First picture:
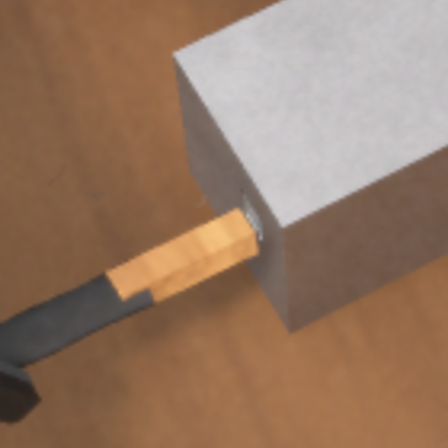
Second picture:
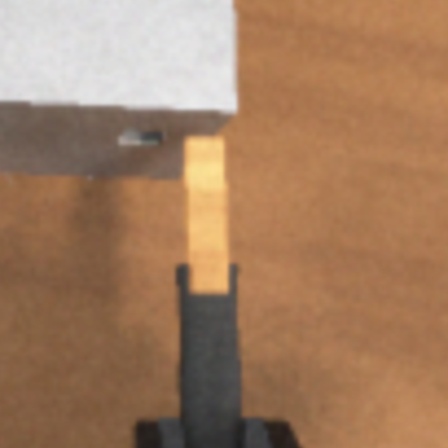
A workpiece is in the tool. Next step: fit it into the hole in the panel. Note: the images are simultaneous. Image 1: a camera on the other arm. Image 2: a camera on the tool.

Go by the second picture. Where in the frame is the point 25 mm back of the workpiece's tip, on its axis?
(210, 388)
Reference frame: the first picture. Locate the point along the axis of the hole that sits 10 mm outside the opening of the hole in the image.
(171, 255)
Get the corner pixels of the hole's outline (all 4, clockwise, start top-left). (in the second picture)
(127, 130), (166, 132), (158, 144), (120, 142)
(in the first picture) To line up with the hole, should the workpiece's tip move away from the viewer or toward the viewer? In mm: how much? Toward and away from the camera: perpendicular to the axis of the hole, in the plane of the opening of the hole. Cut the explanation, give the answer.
away, 8.4 mm
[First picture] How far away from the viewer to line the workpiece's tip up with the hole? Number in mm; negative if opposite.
8.4
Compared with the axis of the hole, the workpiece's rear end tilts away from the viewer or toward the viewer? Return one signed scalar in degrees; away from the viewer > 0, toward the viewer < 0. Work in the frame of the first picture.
-1
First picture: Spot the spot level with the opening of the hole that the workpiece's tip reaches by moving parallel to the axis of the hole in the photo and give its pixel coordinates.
(270, 219)
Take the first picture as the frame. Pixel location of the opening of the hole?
(251, 215)
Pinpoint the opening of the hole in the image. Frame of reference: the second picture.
(142, 137)
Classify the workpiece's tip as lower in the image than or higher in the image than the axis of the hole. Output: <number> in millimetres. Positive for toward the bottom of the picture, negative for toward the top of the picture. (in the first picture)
1.3
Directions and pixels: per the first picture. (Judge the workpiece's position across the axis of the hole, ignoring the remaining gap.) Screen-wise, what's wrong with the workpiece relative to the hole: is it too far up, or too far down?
It's too far down on the screen.
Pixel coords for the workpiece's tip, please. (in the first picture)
(248, 230)
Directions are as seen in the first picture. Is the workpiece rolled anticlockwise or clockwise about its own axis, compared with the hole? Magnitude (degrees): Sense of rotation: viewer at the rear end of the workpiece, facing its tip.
Unclear from this view: probably between 27° clockwise and 16° anticlockwise. I'd look again from closer, or from another side.
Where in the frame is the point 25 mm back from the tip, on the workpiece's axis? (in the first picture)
(37, 333)
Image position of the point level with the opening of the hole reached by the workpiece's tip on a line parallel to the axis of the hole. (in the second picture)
(202, 118)
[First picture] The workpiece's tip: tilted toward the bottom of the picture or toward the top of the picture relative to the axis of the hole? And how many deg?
down, 1°
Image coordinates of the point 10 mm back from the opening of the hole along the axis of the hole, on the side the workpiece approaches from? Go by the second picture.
(144, 227)
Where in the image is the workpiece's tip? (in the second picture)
(203, 144)
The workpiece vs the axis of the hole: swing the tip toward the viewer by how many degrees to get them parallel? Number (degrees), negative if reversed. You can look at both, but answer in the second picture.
2
